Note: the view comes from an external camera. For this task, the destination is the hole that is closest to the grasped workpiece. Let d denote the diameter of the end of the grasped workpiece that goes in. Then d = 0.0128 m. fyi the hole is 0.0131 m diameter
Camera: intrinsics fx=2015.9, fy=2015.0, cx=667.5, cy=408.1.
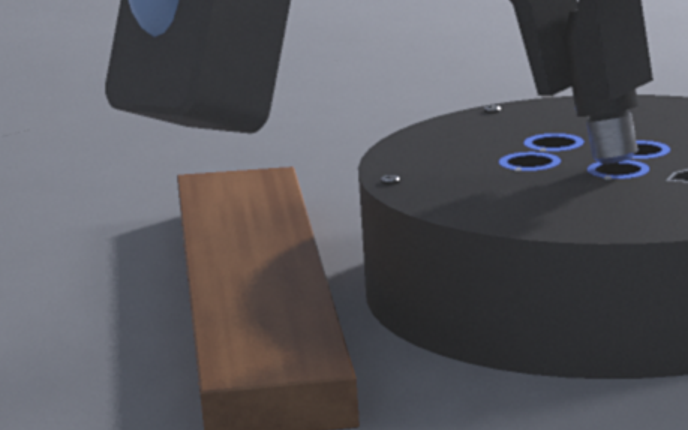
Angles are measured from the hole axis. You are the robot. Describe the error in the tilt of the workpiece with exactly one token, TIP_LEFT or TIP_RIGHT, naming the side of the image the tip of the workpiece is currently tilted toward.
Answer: TIP_RIGHT

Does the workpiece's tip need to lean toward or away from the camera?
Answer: It needs to lean away from the camera.
